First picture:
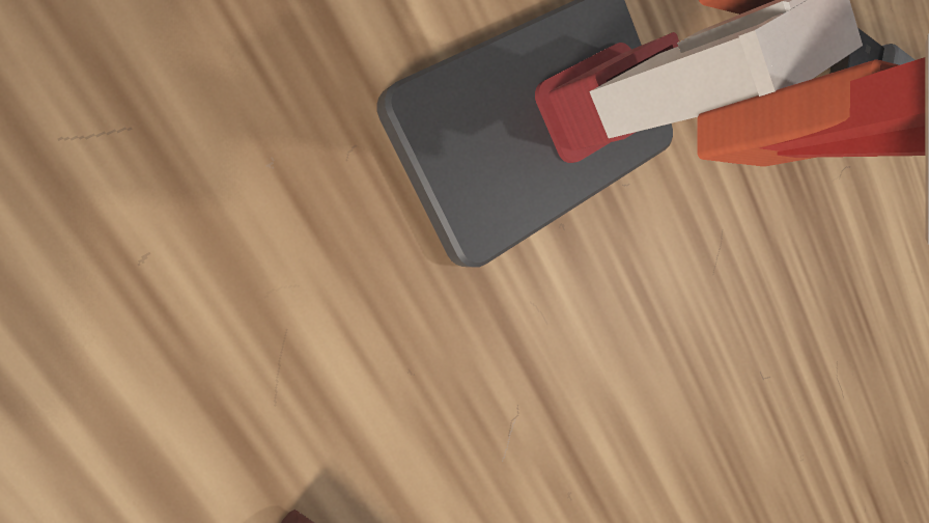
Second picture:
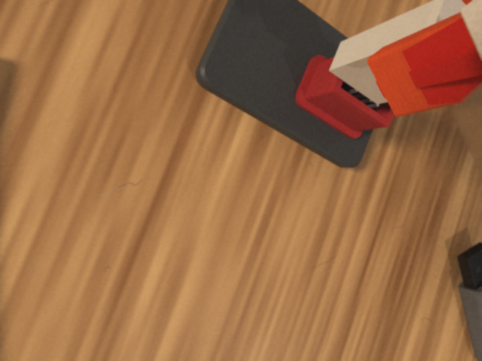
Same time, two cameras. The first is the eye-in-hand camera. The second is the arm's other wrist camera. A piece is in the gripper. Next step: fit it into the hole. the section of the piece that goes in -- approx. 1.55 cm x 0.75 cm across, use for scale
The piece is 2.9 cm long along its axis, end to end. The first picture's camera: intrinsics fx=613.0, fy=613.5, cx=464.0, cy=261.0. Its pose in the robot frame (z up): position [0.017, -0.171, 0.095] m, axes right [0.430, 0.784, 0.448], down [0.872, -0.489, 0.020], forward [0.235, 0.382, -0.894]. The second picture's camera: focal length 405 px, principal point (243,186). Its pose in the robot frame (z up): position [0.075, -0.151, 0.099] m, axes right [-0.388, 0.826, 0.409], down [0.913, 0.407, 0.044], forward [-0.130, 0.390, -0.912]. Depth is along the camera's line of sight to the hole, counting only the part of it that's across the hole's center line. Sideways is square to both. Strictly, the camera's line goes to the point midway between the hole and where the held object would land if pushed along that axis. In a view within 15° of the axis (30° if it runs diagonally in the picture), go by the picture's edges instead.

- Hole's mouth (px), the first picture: (648,84)
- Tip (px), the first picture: (633,95)
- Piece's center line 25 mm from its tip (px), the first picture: (780,48)
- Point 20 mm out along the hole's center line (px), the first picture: (756,48)
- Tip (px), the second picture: (358,74)
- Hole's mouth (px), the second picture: (369,89)
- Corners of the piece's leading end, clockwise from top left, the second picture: (339,42), (386,77), (376,104), (328,71)
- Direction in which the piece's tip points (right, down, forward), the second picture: [-0.41, -0.04, 0.91]
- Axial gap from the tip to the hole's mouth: 2.5 mm
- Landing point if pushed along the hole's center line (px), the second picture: (351,76)
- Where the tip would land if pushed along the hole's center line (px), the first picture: (621,99)
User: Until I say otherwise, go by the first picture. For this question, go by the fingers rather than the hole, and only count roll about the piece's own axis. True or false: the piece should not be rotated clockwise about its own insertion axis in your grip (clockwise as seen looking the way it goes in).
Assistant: False
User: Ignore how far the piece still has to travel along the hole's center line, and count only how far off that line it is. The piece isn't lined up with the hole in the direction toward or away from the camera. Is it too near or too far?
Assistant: Too near
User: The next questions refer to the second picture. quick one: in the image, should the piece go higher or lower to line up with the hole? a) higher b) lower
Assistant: b
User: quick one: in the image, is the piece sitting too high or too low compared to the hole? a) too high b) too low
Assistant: a
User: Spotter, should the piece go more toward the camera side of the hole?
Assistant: No
